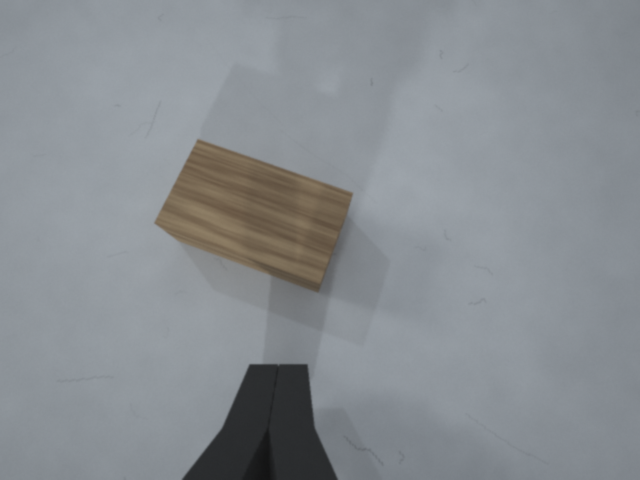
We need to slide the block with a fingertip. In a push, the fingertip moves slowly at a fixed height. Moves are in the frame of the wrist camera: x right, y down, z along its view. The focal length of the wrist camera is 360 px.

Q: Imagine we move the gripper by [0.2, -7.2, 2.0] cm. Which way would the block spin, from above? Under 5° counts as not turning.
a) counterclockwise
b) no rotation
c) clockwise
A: a
